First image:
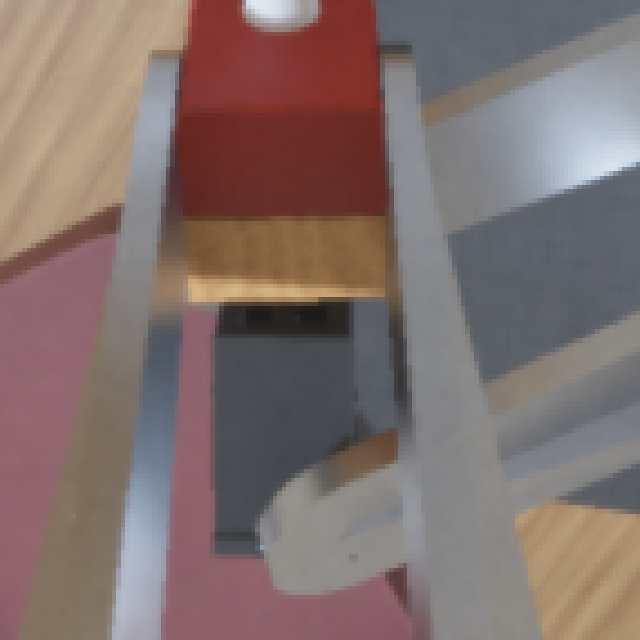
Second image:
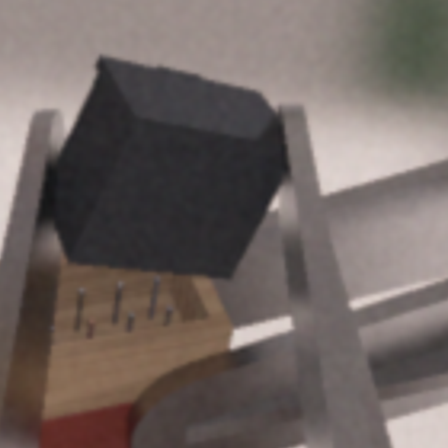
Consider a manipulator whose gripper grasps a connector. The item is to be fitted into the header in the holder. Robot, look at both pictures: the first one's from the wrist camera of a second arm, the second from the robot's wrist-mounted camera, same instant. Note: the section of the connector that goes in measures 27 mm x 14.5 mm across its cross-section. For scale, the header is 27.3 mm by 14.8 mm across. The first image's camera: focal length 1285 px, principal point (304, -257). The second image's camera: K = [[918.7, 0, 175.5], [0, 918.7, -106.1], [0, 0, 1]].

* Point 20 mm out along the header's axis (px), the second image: (122, 183)
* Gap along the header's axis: 10 mm
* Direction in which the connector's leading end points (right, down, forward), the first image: [-0.01, -1.00, -0.06]
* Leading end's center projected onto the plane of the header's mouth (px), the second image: (127, 289)
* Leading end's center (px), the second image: (135, 237)

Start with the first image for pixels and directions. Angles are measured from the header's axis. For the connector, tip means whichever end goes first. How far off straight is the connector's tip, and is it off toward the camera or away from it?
19°, away from the camera

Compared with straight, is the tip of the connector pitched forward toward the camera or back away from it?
The tip is pitched back away from the camera.
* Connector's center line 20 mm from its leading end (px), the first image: (291, 444)
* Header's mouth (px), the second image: (107, 294)
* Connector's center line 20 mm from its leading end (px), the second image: (193, 123)

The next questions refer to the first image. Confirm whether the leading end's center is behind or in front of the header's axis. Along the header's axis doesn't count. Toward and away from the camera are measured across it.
In front

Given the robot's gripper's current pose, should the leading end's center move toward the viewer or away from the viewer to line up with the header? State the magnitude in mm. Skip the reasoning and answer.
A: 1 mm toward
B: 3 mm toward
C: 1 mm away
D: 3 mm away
D
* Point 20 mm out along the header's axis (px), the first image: (294, 320)
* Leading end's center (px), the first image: (289, 275)
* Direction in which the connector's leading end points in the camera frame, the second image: [-0.42, 0.88, 0.20]
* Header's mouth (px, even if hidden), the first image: (288, 188)
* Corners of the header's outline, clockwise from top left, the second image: (6, 271), (177, 246), (210, 318), (24, 350)
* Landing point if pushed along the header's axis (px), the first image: (286, 207)

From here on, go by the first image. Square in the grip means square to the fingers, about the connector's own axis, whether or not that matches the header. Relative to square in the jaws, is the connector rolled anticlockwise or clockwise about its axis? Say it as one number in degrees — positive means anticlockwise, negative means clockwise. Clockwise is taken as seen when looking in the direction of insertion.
25
